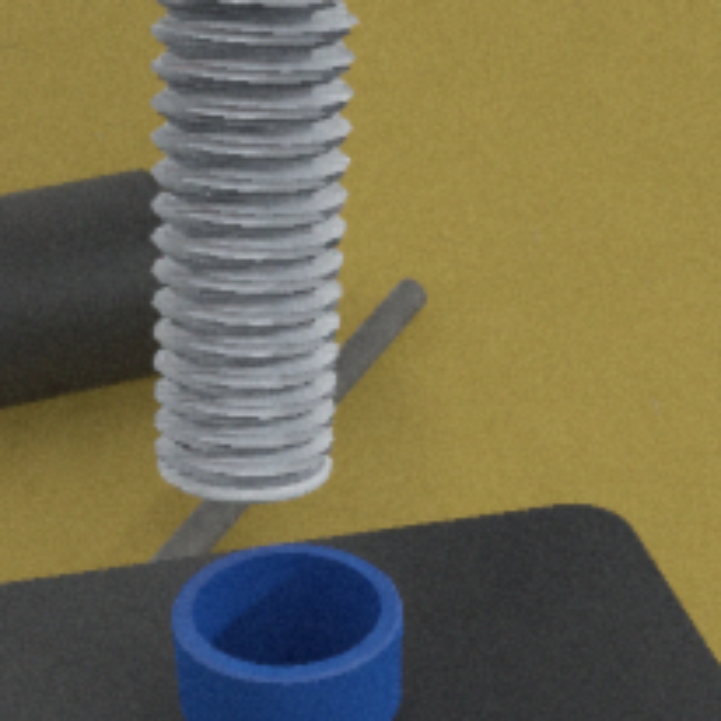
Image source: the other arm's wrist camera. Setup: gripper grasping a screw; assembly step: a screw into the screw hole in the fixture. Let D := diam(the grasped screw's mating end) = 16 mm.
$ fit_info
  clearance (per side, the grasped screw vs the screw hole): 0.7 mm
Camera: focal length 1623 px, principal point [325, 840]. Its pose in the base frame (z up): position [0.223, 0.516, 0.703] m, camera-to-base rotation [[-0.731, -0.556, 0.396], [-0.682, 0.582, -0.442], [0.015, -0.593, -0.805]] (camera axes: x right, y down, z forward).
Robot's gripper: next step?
Tilt the screw's tail end 5° left and 9° towards the camera, pivoting on its tip. Move the screw 3 mm right and 5 mm towards the camera. Then guide it straight in.

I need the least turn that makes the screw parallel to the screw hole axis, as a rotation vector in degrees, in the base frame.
[-9, -3, 1]

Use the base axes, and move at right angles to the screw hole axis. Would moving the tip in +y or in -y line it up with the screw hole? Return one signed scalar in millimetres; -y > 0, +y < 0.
-1

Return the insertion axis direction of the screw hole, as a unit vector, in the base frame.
[-0.14, 0.09, -0.99]

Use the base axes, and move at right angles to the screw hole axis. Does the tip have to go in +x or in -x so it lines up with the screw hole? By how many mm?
6 mm -x

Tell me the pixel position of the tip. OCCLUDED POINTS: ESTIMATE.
[243, 469]

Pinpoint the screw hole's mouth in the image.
[286, 607]

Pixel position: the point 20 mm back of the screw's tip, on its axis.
[248, 238]

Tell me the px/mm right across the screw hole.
10.9

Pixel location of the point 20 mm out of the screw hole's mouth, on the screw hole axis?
[277, 411]

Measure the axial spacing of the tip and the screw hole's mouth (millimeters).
12

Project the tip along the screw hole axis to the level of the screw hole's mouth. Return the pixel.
[250, 578]

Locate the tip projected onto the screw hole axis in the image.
[281, 497]
